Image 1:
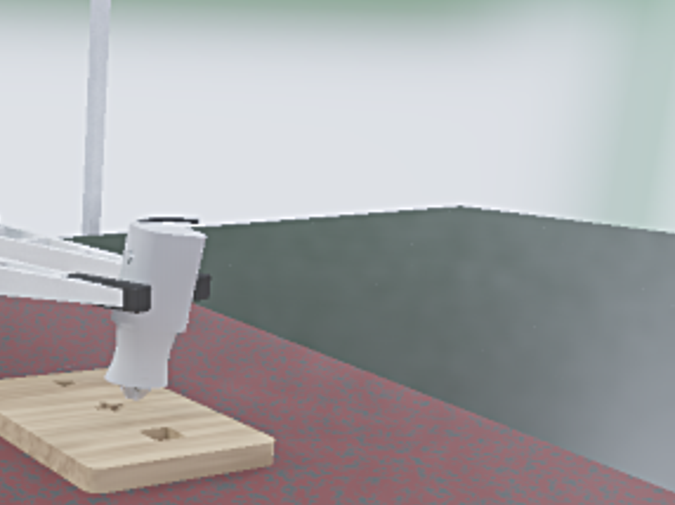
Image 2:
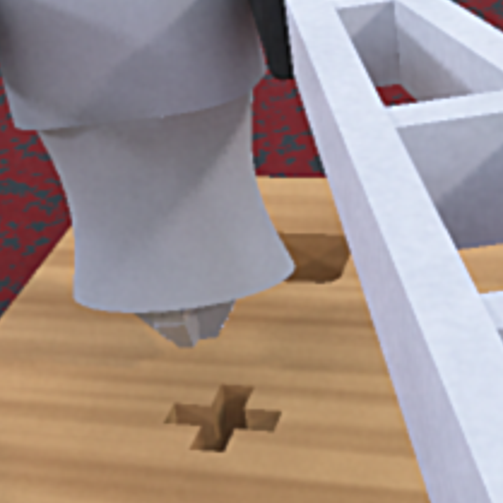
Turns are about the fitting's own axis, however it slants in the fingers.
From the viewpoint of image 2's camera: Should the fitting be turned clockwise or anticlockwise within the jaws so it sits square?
anticlockwise
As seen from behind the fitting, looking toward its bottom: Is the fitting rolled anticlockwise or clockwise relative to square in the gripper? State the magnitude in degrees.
clockwise, 20°
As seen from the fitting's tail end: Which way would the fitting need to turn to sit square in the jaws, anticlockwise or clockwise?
anticlockwise
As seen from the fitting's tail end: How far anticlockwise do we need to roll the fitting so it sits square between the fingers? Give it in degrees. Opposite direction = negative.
20
